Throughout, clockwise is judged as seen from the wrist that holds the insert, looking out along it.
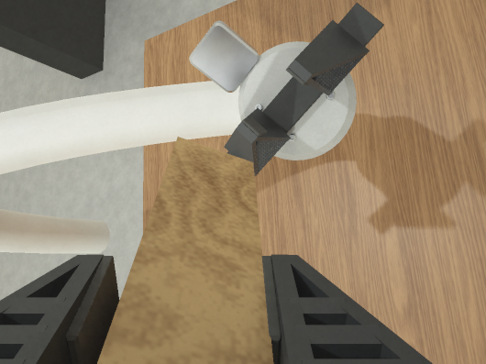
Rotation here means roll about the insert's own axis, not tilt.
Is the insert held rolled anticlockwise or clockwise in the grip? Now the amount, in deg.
21 degrees clockwise
